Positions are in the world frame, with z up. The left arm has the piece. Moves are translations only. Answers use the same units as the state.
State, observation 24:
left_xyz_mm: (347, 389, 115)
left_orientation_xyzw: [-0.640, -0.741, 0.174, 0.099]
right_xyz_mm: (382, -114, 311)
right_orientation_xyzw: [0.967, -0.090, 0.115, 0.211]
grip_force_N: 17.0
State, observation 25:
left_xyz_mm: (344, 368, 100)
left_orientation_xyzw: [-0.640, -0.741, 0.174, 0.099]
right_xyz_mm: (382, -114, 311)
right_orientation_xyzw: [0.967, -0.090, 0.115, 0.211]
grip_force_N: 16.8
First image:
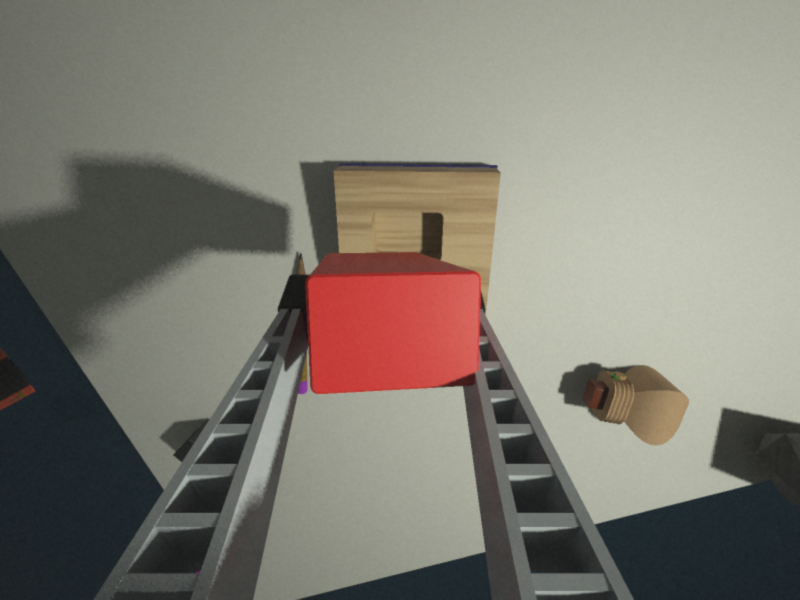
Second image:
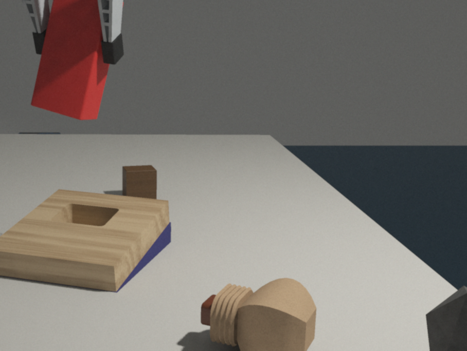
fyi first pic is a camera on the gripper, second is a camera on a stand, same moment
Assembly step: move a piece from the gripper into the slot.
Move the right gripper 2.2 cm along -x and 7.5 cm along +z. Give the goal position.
(360, -114, 386)
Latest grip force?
16.8 N
